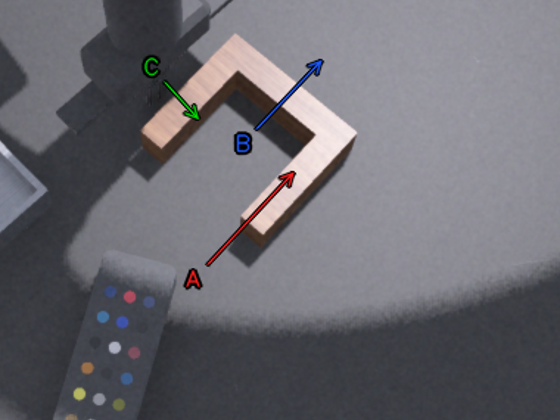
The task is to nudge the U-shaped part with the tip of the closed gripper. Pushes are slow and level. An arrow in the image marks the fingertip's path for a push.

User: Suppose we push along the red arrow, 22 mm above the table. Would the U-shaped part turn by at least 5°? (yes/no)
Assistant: yes
